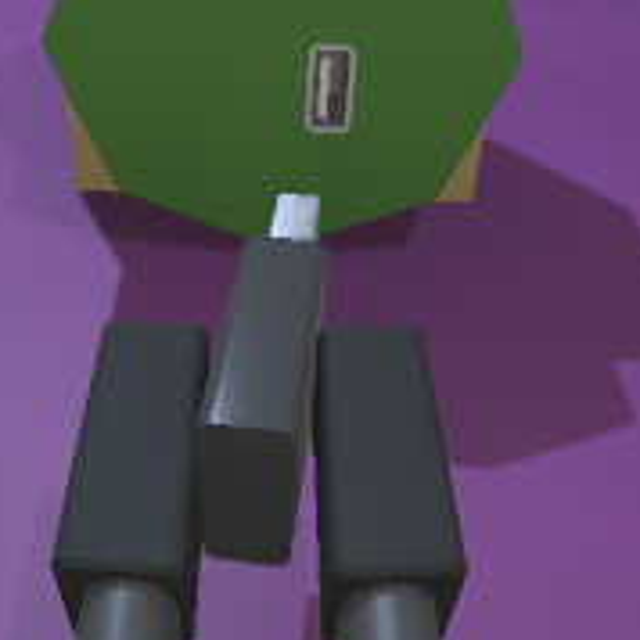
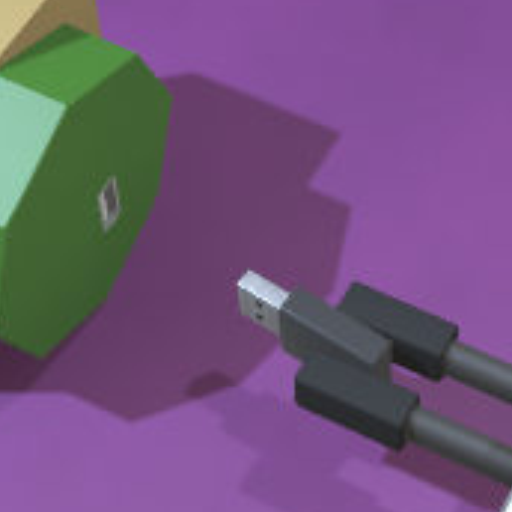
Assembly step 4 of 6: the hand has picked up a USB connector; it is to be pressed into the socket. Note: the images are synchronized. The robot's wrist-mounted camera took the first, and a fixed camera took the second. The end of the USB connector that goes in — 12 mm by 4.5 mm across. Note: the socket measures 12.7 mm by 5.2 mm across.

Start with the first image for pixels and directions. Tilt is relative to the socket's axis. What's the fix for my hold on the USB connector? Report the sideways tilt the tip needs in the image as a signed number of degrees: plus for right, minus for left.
-8°
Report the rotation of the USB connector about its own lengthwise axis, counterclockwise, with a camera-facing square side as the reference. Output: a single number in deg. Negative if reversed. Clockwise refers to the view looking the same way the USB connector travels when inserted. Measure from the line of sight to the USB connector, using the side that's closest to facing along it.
7
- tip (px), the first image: [297, 240]
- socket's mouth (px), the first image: [330, 90]
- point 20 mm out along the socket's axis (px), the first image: [339, 157]
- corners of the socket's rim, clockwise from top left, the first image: [315, 49], [350, 51], [344, 128], [310, 127]
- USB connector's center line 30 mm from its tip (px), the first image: [257, 446]
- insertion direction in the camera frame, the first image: [0.01, -0.51, 0.86]
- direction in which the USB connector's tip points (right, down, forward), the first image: [0.14, -0.50, 0.86]
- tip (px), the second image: [244, 290]
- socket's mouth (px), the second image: [109, 204]
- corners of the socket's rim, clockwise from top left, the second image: [112, 179], [118, 212], [106, 229], [100, 196]
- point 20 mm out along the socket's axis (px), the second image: [187, 238]
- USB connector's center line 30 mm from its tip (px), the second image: [358, 359]
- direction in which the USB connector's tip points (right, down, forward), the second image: [-0.82, -0.48, 0.32]
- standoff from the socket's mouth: 38 mm
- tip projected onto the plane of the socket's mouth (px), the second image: [95, 224]
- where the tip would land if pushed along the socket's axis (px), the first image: [291, 92]
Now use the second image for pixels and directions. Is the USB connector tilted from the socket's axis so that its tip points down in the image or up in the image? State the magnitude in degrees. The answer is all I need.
up, 7 degrees
